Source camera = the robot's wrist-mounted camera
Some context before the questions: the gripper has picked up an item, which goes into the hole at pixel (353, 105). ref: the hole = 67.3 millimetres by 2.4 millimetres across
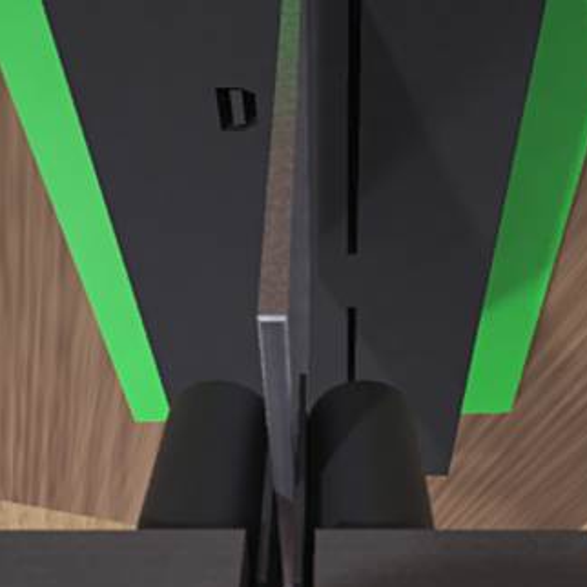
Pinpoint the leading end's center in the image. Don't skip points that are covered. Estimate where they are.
(302, 119)

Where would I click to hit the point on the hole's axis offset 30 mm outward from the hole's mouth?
(359, 190)

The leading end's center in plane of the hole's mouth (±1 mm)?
no

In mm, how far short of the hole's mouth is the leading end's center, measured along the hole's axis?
6.3 mm

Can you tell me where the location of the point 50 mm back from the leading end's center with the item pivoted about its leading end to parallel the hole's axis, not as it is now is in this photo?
(298, 287)

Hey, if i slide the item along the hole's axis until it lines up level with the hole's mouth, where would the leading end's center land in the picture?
(302, 103)

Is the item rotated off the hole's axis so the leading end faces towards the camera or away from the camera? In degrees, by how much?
towards, 0.1 deg

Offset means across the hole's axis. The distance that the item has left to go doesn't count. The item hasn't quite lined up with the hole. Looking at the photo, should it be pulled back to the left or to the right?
It should be pulled back to the right.

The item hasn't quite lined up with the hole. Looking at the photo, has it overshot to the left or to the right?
It has overshot to the left.

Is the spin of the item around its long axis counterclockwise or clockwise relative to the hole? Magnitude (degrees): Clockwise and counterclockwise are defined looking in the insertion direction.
clockwise, 1.8 deg
